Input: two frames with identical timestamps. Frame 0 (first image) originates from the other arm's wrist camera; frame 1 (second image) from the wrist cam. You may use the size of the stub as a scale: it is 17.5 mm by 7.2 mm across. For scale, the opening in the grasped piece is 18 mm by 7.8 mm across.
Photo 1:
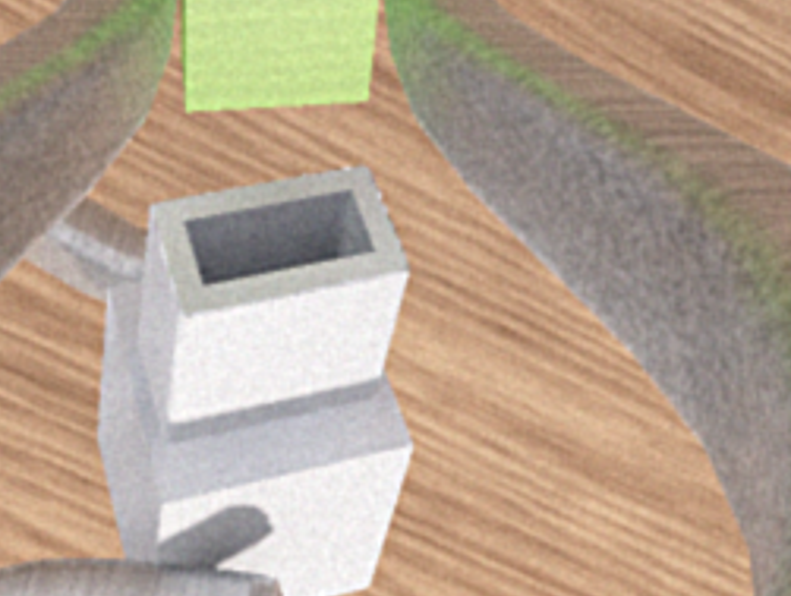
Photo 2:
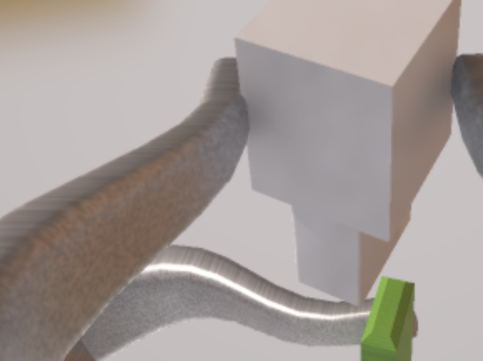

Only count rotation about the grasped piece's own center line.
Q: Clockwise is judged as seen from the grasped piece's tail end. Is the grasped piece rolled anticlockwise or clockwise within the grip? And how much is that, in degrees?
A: 27 degrees clockwise
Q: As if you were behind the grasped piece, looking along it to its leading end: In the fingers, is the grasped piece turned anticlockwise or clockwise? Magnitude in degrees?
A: 27 degrees clockwise
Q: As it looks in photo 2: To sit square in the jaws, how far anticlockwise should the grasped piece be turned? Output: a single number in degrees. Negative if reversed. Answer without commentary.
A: 27
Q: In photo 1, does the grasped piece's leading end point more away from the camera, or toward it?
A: Toward
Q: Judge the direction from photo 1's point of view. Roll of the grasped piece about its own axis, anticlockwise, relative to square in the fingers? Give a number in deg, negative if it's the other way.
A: 27
